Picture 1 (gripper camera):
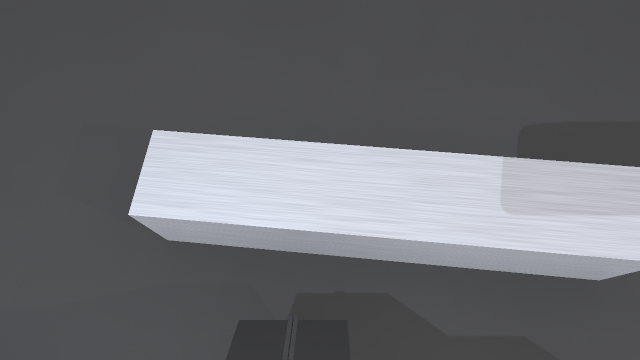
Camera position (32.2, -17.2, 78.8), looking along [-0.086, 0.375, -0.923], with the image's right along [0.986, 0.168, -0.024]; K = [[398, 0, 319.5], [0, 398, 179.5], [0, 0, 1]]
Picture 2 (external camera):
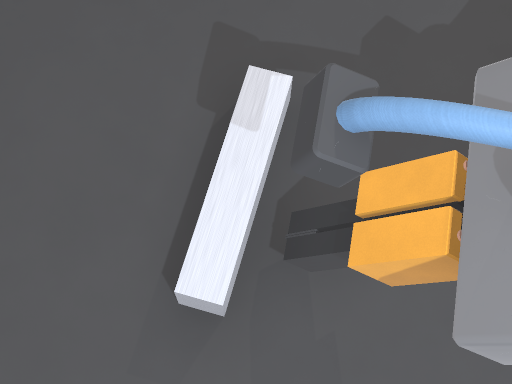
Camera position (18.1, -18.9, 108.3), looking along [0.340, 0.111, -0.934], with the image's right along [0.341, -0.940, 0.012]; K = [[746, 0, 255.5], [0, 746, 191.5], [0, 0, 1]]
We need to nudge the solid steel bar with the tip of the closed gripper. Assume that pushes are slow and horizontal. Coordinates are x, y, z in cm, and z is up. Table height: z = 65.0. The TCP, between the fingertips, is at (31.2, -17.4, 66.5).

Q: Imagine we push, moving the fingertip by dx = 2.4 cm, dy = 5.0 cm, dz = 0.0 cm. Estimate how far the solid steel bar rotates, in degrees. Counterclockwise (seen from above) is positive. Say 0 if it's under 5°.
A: 0

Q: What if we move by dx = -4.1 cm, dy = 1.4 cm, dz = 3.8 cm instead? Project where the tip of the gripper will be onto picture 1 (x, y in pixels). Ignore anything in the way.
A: (107, 246)

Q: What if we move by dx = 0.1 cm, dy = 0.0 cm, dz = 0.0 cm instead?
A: (299, 349)
